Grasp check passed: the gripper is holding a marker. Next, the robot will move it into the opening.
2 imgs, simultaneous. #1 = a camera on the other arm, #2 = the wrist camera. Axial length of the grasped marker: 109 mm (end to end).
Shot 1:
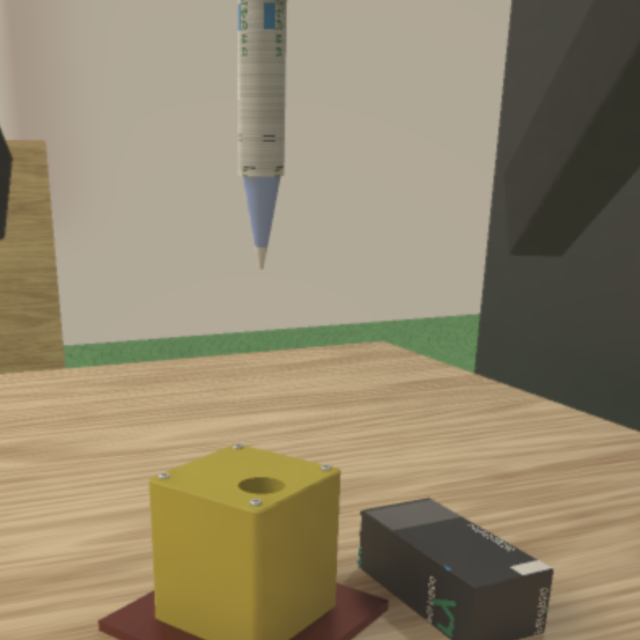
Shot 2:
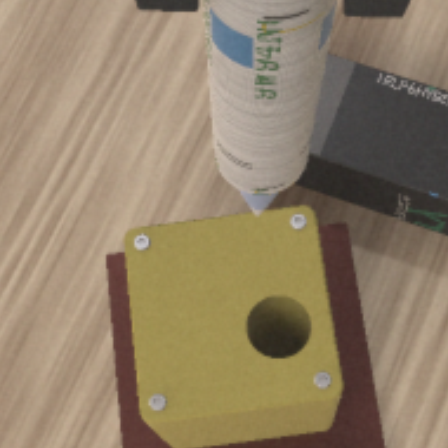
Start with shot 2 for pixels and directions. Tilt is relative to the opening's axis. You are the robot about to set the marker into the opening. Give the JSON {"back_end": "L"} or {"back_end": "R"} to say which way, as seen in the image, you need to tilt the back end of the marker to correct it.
{"back_end": "L"}
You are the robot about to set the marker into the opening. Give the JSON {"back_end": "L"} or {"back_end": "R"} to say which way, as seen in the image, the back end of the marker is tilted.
{"back_end": "R"}
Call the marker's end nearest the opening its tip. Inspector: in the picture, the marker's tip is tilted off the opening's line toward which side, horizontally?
Left
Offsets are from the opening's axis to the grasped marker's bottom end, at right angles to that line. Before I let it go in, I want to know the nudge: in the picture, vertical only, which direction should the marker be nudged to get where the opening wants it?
Down
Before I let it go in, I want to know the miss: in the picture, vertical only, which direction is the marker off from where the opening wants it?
Up
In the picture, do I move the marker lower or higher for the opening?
Move it lower in the picture.
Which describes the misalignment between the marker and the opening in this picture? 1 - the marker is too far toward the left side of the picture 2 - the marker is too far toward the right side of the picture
1
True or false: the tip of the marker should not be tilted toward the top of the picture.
True
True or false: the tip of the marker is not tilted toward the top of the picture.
False
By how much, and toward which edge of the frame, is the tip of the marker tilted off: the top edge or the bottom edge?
3° toward the top edge
